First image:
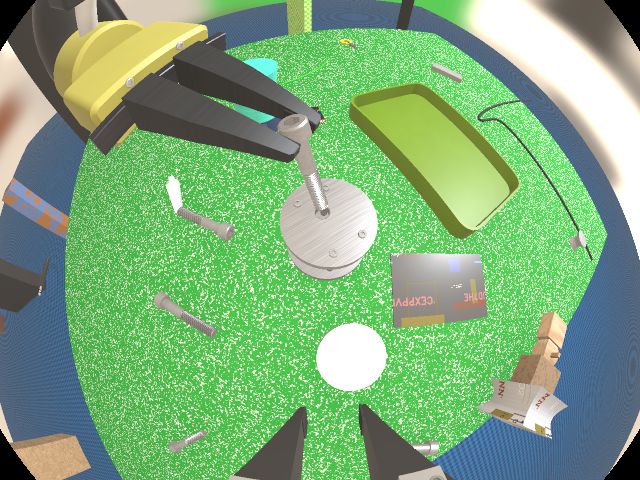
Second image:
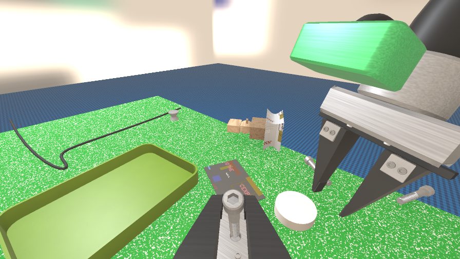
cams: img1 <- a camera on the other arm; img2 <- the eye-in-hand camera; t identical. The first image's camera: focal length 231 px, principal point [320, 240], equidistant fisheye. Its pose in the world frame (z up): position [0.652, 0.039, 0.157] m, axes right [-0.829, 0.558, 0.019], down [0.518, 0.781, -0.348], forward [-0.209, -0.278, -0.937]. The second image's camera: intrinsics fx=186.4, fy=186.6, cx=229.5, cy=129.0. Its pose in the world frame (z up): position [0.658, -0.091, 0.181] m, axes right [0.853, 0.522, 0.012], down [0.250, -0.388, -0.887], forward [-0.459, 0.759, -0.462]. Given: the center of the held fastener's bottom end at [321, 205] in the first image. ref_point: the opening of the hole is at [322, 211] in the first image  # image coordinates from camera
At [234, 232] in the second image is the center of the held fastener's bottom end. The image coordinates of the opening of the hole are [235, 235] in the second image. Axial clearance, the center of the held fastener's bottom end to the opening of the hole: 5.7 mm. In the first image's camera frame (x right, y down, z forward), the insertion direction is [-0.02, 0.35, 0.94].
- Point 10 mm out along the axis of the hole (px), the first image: [322, 203]
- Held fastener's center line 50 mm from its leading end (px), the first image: [295, 131]
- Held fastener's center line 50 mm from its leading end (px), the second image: [233, 202]
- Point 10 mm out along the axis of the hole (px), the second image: [236, 227]
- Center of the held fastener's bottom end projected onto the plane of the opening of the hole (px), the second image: [234, 236]
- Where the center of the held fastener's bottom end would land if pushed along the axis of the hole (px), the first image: [321, 210]
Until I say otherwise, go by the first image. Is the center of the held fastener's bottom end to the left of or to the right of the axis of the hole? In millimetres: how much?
Left, 0.6 mm
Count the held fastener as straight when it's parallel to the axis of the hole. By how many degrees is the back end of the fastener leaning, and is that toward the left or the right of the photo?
14°, toward the left.
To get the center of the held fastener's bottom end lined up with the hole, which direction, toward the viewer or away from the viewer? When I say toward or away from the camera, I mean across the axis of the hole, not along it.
Toward
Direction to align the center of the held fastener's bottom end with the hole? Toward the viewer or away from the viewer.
Toward
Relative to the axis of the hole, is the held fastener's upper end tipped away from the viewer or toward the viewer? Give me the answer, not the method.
Away
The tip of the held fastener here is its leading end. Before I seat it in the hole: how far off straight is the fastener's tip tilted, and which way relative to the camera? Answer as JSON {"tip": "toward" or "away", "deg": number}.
{"tip": "toward", "deg": 9}
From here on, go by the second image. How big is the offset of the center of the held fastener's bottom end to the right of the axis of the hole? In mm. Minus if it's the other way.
-0.8
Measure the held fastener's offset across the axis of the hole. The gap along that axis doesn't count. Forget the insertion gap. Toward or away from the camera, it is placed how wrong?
Too much toward the camera
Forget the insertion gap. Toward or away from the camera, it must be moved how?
Away from the camera
